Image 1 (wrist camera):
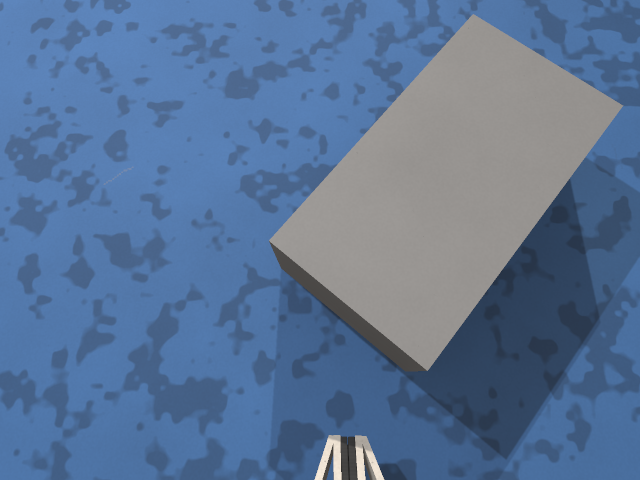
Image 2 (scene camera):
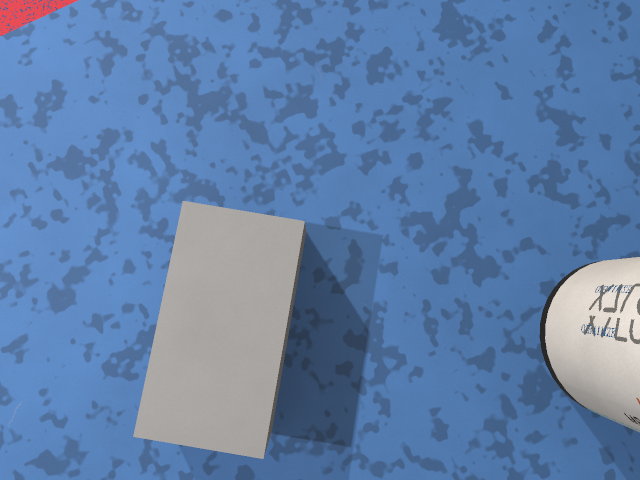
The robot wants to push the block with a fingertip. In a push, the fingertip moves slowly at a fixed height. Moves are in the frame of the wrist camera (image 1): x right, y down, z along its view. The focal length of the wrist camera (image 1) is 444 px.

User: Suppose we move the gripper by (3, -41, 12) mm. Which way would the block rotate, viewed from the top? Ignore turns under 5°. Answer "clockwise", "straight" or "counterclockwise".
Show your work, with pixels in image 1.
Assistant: The push goes from (347, 441) to (354, 286).
In image 1, it goes mostly up.
The center of mass is at (439, 193). Projected to the push's height, it's at (434, 200).
The push's line passes left of the center of mass.
Pushing up, left of the center of mass, turns it clockwise.
Answer: clockwise
